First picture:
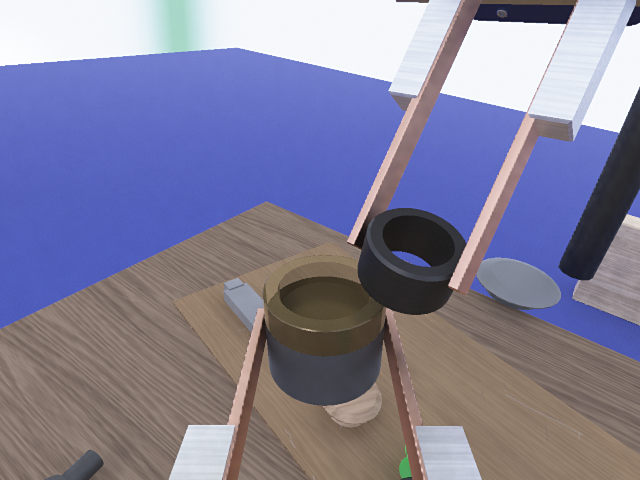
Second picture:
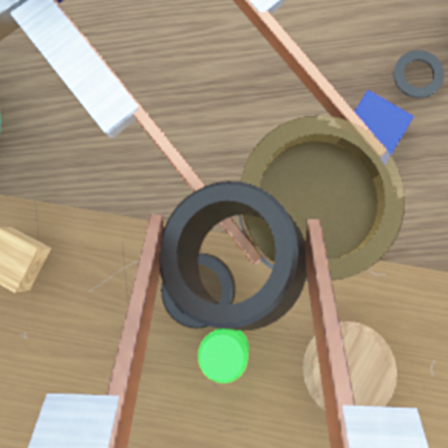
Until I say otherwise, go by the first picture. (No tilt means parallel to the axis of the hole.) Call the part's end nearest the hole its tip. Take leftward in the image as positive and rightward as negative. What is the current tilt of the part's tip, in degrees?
9°
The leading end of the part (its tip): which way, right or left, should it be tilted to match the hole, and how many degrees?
Right, 9°
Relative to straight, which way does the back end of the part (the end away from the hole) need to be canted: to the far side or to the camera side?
Far side
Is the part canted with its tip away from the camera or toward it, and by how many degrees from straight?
Tip away from the camera, 12°
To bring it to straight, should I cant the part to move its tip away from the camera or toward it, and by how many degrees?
Tip toward the camera, 12°
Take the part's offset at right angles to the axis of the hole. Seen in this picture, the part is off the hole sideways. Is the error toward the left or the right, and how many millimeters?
Toward the right, 32.0 mm
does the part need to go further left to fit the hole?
yes
